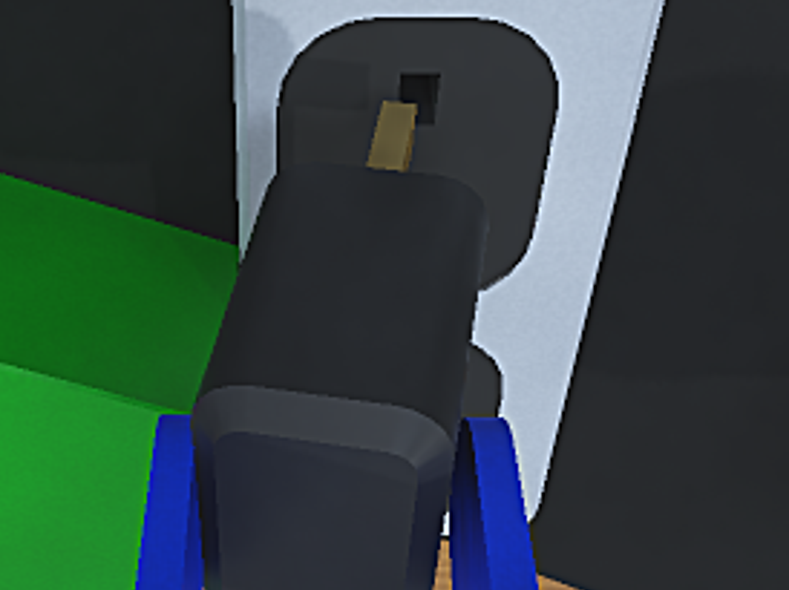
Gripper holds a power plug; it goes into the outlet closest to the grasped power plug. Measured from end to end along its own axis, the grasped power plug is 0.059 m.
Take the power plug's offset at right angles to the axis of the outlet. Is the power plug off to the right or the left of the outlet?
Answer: It's off to the left.
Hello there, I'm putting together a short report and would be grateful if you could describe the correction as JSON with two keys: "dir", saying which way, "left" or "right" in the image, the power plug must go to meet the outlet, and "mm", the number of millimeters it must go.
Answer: {"dir": "right", "mm": 2.7}
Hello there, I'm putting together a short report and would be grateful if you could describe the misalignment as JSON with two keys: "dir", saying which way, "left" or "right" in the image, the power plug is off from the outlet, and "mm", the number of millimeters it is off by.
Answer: {"dir": "left", "mm": 2.7}
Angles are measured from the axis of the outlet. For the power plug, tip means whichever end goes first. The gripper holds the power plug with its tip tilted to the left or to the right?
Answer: The tip is tilted to the right.
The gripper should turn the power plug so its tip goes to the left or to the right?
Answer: So the tip goes to the left.
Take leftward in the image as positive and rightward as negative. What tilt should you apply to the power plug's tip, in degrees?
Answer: 10°
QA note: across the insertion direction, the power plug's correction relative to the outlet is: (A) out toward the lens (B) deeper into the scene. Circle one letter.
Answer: B
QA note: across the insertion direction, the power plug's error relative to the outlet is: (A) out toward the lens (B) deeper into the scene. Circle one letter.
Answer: A
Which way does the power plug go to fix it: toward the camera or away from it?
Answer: Away from the camera, 1.3 mm.
